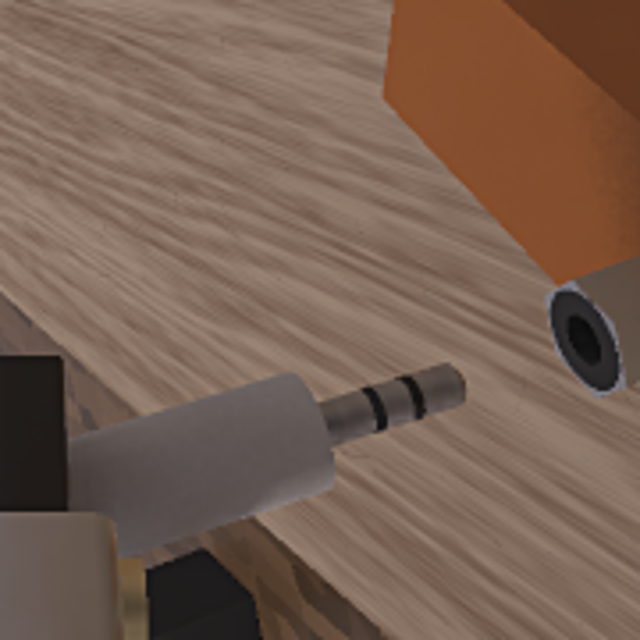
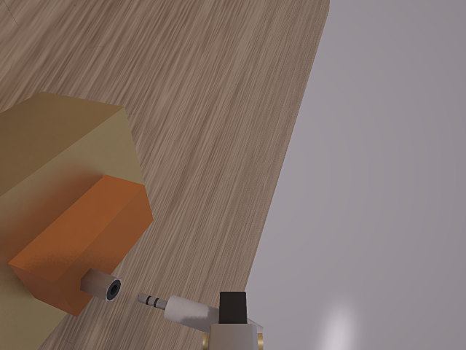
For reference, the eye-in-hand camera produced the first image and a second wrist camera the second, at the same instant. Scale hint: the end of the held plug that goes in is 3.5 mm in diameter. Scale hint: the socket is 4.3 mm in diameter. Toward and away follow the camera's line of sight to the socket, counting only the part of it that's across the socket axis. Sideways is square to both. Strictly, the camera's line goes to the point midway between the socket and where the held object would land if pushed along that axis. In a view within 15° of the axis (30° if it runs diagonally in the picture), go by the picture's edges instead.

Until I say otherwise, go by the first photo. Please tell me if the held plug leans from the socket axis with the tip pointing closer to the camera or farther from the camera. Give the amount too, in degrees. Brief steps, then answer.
If it were straight, the held plug would be seen about 63° from end-on
It's seen about 65° from end-on
Its tail end leans 65 - 63 = 2° farther from the camera, so its tip points closer to the camera
So: closer, 2°
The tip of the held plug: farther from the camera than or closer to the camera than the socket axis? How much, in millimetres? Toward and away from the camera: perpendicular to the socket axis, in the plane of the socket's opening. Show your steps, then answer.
The first photo: tip at [458, 382], socket at [584, 339]
The second photo: tip at [139, 297], socket at [113, 289]
Let g be the gap along the axis, d the offset away from the first photo's camera, and s the offset downward in the first photo
s ≈ -0.4 mm
In the first photo it looks 10.7 mm out along the axis: 0.85 g + 0.52 d = 10.7
In the second photo it looks 10.3 mm out along the axis: 0.86 g - 0.29 d - 0.41 s = 10.3
Solving: g = 12.1 mm, d = 0.8 mm
So: farther, 0.8 mm
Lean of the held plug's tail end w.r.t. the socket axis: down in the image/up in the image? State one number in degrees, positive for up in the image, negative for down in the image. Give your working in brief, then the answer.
Tip at [458, 382]
30 mm back along its center line: [122, 489]
If it were straight, that would be at [132, 507]
The difference has a component of 21.0 px up in the image
At about 14.18 px/mm, that's 21.0 / 14.18 = 1.5 mm
Its tail end leans asin(1.5 / 30) = 3° that way, so its tip points down in the image
So: 3
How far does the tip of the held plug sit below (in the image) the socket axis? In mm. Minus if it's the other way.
-0.4
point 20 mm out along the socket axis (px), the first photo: [383, 417]
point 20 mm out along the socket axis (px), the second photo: [155, 306]
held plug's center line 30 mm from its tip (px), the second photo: [207, 319]
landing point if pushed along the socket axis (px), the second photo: [114, 287]
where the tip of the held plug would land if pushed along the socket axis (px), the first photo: [576, 336]
